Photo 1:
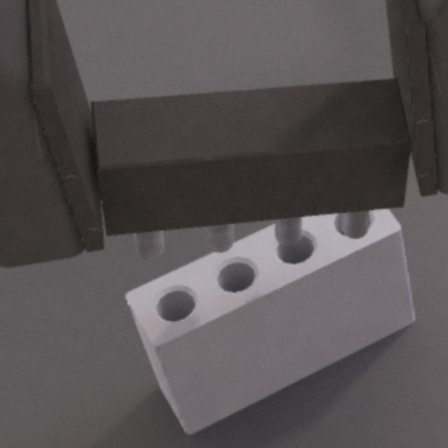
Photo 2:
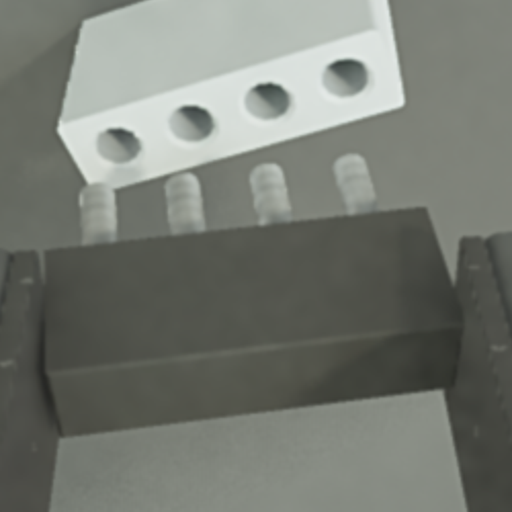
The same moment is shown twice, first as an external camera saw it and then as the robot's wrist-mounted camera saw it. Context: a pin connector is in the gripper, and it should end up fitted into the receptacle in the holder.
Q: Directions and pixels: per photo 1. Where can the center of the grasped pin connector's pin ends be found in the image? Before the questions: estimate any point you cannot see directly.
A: (254, 238)

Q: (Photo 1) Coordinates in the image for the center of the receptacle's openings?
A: (265, 260)

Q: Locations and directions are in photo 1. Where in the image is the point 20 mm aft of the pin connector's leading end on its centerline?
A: (253, 137)

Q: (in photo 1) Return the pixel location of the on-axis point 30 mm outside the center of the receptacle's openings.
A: (220, 92)

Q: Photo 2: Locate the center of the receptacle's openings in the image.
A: (228, 115)

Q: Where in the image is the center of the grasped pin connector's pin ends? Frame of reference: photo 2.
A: (224, 179)

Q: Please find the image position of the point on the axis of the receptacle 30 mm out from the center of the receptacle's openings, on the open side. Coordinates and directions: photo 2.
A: (220, 343)

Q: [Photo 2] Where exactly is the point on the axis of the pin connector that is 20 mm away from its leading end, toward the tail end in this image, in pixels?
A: (254, 353)

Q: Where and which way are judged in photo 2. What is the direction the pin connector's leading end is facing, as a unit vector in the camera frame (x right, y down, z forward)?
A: [-0.13, -0.66, 0.74]

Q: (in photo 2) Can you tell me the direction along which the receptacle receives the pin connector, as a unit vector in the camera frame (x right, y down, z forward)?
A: [0.02, -0.58, 0.81]

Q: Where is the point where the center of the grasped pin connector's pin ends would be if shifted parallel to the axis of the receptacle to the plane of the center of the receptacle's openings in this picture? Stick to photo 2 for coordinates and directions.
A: (226, 133)

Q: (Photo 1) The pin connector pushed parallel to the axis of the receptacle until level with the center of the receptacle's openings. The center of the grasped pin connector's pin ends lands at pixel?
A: (264, 275)

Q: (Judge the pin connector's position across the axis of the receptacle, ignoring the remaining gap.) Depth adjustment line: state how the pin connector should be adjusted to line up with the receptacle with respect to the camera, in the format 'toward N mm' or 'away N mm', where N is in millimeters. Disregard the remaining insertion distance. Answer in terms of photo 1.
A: away 2.1 mm

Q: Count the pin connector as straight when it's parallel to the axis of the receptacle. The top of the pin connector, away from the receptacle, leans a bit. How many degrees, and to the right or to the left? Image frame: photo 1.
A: 8° to the right

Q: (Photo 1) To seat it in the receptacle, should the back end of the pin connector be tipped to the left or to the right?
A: left

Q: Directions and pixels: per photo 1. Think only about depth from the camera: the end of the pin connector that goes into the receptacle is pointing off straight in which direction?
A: Away from the camera

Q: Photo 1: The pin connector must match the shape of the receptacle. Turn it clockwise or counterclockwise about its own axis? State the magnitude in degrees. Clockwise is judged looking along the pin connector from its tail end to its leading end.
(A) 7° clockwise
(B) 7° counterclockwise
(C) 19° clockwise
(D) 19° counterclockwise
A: D

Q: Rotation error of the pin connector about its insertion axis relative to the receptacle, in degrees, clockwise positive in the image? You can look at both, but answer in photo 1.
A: +19
